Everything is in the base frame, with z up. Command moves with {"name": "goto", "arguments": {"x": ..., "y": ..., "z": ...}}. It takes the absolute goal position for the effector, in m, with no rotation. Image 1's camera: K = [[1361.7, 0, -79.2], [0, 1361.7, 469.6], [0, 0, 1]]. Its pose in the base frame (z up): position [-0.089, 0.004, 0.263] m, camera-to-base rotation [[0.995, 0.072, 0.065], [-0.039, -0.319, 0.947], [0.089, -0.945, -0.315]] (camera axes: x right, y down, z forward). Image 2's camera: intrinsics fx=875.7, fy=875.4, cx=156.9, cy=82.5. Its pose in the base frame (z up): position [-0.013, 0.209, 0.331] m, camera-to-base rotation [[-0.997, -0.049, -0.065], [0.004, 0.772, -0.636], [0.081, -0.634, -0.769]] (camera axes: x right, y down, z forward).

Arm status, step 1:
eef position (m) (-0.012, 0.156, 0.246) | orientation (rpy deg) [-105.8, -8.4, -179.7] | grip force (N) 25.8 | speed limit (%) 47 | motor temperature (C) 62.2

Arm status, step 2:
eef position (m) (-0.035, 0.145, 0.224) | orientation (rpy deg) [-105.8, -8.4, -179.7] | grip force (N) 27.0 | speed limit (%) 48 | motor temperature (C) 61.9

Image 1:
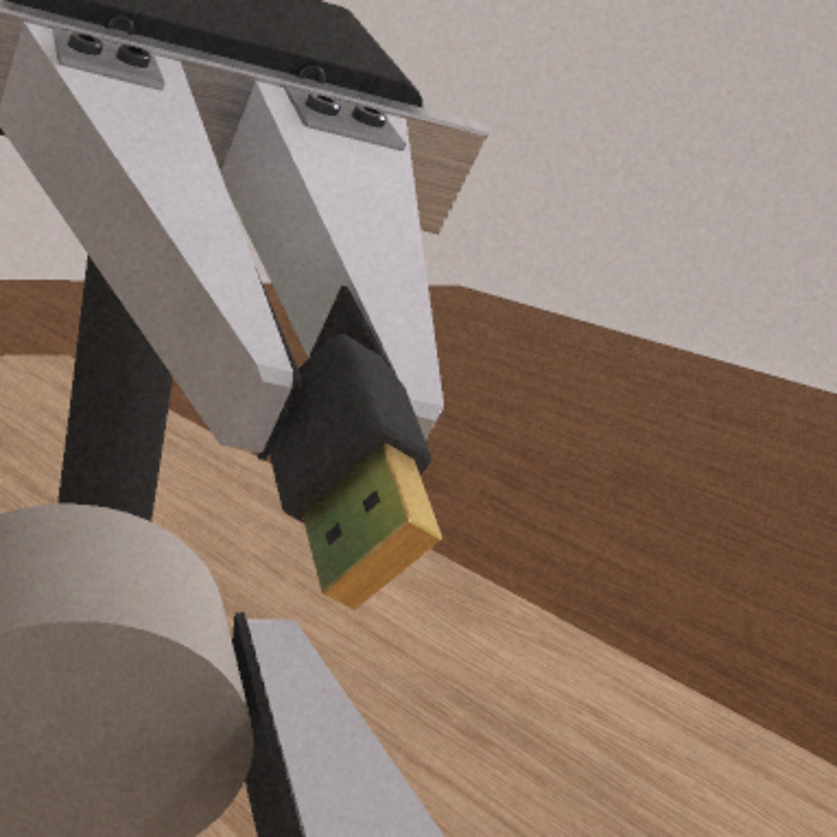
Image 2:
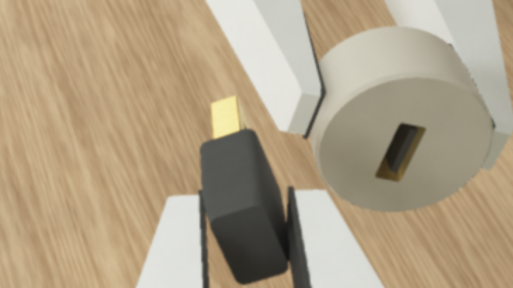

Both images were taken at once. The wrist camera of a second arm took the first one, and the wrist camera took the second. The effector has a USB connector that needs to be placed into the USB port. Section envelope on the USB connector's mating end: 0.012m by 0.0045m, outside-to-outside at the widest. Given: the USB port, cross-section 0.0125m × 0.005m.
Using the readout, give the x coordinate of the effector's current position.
-0.035 m

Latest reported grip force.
27.0 N

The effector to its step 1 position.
{"name": "goto", "arguments": {"x": -0.012, "y": 0.156, "z": 0.246}}

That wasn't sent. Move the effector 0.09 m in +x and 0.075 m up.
{"name": "goto", "arguments": {"x": 0.055, "y": 0.145, "z": 0.299}}
